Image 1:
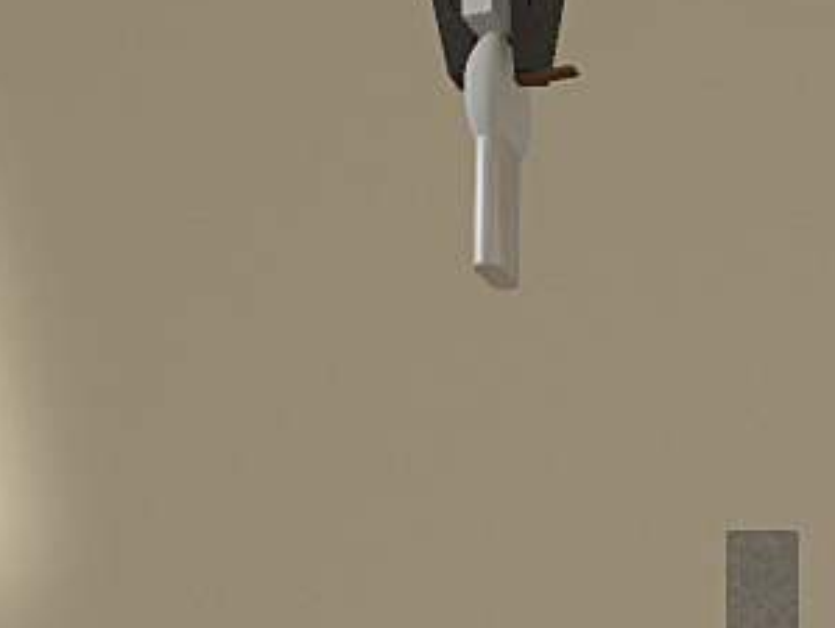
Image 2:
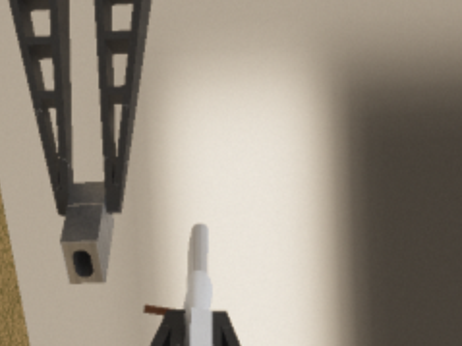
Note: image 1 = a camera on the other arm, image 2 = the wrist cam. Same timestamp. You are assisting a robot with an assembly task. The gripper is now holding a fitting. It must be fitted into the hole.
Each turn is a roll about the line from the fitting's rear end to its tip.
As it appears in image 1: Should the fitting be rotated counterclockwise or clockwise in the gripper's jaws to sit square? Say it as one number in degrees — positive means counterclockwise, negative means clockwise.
-9.7
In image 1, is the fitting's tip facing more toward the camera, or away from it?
toward
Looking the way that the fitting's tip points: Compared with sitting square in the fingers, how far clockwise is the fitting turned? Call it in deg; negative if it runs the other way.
9.7
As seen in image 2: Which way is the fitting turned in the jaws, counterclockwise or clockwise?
clockwise
